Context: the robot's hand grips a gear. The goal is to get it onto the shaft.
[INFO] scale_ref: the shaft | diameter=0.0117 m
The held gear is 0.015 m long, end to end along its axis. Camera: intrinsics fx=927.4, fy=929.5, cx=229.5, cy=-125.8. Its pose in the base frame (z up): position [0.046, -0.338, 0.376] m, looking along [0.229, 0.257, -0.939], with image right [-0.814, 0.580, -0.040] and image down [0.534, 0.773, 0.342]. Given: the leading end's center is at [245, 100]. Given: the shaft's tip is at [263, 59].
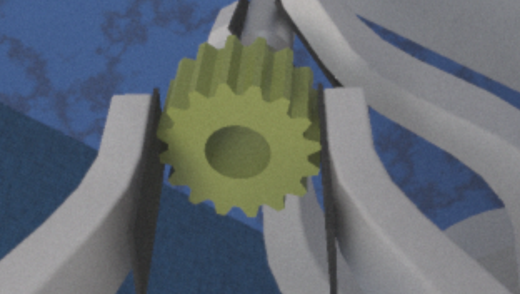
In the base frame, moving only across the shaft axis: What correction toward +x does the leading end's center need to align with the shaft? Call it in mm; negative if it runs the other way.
-1

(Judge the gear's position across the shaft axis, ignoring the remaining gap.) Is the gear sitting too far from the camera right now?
No

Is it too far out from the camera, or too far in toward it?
Too far in toward the camera, 1 mm.

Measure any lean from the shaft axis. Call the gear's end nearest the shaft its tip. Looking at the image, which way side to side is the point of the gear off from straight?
Left

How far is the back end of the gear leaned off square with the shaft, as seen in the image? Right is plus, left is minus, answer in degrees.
3°

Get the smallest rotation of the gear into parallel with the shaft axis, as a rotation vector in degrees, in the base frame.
[2, 3, 0]

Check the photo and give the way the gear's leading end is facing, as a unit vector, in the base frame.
[-0.09, -0.01, -1.00]
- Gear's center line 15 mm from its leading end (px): [237, 151]
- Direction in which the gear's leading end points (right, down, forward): [0.10, -0.40, 0.91]
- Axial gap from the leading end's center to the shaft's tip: 16 mm
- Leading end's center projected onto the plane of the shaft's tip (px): [255, 54]
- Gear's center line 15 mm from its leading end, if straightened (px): [233, 151]
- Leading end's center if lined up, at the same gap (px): [253, 105]
